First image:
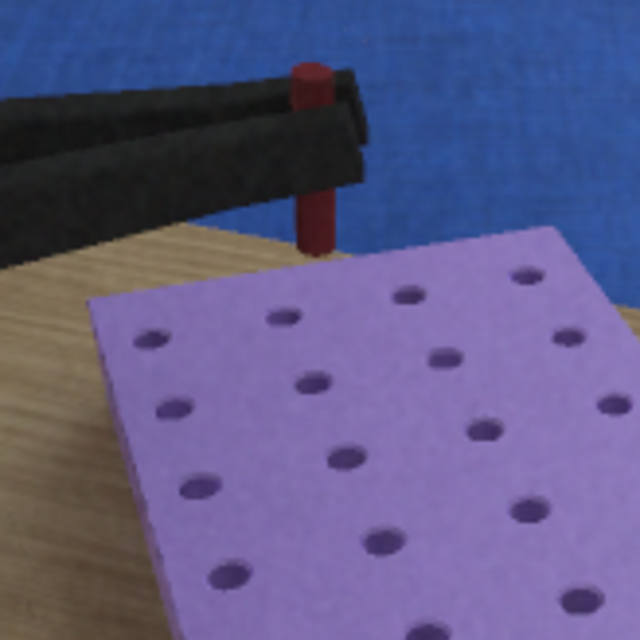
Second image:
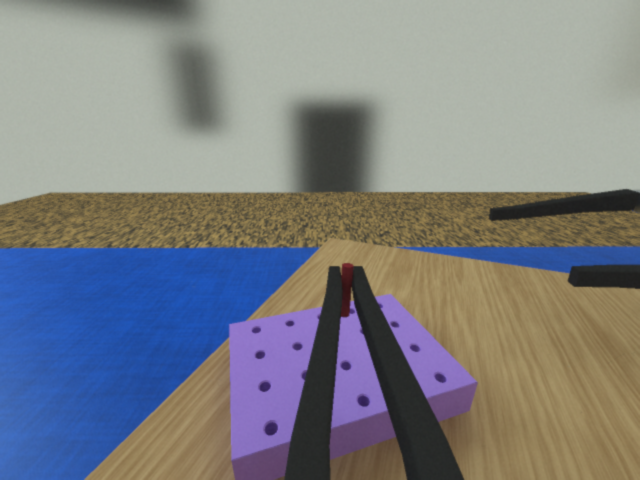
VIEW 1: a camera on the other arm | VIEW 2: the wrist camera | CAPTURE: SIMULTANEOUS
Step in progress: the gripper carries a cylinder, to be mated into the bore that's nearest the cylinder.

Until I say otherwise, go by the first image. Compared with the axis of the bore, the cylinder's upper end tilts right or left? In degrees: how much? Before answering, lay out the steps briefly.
Tip at (315, 246)
20 mm back along its center line: (313, 129)
If it were straight, that would be at (302, 126)
The difference has a component of 10.3 px right
At about 6.9 px/mm, that's 10.3 / 6.9 = 1.5 mm
Its upper end leans asin(1.5 / 20) = 4° that way, so its tip points left
Answer: right, 4°
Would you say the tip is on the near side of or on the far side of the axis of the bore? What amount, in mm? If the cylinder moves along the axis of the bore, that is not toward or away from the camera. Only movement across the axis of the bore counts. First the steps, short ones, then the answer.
The first image: tip at (315, 246), bore at (345, 456)
The second image: tip at (344, 314), bore at (346, 365)
Let g be the gap along the axis, d the offset away from the first image's camera, and s the offset to the right in the first image
s ≈ -1.1 mm
In the first image it looks 32.9 mm out along the axis: 0.82 g + 0.58 d = 32.9
In the second image it looks -2.5 mm across the axis (right is positive): -0.97 d - 0.24 s = -2.5
Solving: g = 38.1 mm, d = 2.8 mm
Answer: far side, 2.8 mm
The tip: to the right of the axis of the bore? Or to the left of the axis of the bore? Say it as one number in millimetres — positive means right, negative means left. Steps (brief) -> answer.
Tip at (315, 246), bore at (345, 456)
Gap along the axis ≈ 38.3 mm
Pushed straight in, it lands at (337, 447)
Its miss has a component of 6.6 px left
Scale that way ≈ 6.03 px/mm
Offset = 6.6 / 6.03 = 1.1 mm
Answer: -1.1
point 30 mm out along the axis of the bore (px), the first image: (328, 301)
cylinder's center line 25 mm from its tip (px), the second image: (347, 272)
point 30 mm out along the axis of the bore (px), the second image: (348, 324)
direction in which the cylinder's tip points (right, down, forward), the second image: [-0.04, 0.95, 0.30]
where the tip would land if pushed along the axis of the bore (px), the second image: (341, 367)
